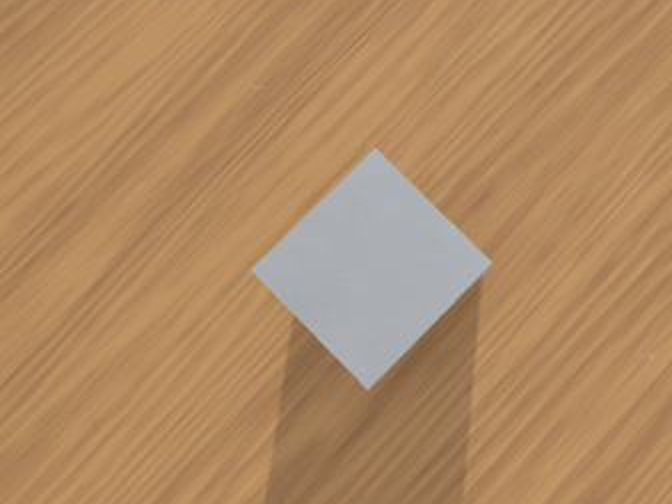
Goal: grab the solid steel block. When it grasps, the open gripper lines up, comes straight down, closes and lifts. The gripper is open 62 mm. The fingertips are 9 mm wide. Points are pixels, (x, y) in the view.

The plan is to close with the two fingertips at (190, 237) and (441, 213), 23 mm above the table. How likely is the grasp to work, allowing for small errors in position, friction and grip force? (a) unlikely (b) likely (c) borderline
a
